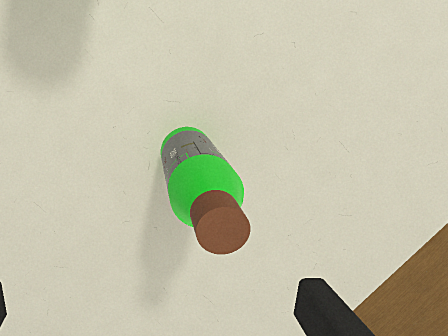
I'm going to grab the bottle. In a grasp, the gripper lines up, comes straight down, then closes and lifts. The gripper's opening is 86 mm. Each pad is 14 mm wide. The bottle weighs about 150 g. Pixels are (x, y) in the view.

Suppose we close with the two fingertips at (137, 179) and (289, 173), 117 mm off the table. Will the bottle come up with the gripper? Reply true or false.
false
